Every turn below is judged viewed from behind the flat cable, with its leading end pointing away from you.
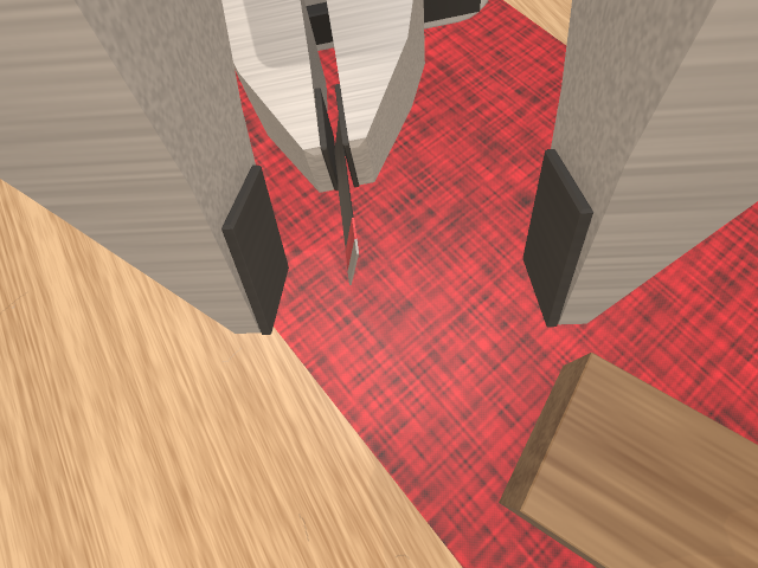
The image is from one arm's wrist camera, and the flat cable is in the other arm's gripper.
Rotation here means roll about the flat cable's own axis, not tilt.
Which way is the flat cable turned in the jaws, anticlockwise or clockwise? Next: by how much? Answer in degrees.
Anticlockwise, 16 degrees
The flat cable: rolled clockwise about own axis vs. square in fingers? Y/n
No
